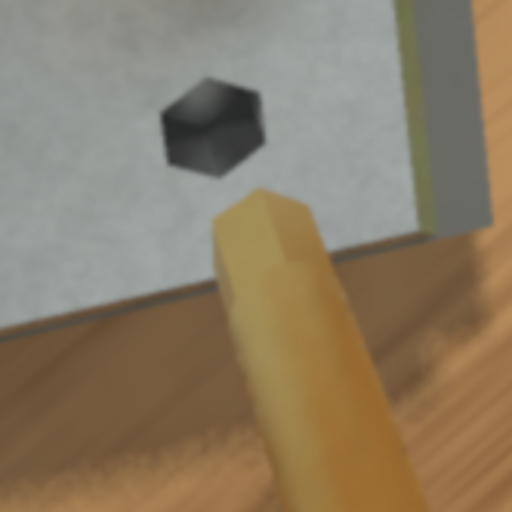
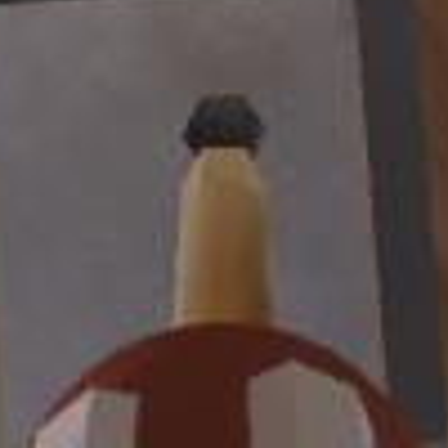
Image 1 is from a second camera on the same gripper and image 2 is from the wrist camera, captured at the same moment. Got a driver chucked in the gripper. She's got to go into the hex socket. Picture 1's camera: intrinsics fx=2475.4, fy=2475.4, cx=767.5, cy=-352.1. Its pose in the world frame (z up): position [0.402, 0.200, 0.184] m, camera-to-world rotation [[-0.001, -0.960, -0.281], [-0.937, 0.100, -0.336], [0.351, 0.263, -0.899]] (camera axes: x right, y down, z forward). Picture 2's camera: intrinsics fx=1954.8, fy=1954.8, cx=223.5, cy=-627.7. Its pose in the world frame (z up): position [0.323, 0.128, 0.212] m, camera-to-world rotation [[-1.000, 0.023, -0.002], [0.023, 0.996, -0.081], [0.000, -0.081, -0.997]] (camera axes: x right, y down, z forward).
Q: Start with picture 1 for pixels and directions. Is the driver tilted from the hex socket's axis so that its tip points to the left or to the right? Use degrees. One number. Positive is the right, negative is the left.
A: 0
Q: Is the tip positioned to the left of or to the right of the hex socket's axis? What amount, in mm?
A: 0.6 mm right
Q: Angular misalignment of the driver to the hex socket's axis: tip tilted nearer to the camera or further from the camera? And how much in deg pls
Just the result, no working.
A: 0 degrees
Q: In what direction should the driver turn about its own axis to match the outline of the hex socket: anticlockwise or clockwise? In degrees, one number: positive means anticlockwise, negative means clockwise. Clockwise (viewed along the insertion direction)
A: 5
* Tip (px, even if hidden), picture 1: [259, 234]
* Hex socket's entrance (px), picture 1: [213, 128]
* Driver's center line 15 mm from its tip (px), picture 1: [304, 360]
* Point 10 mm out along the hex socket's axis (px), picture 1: [237, 197]
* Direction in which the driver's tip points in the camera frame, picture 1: [-0.35, -0.26, 0.90]
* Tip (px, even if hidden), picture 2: [223, 182]
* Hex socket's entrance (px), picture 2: [225, 133]
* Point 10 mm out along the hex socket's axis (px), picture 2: [225, 169]
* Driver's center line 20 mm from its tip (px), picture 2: [223, 274]
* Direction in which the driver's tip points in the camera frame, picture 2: [0.00, 0.08, 1.00]
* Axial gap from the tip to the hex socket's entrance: 15.3 mm
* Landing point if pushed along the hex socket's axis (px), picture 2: [223, 126]
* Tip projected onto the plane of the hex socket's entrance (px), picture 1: [222, 125]
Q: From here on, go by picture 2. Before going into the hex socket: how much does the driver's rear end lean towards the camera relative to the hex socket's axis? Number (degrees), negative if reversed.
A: 0
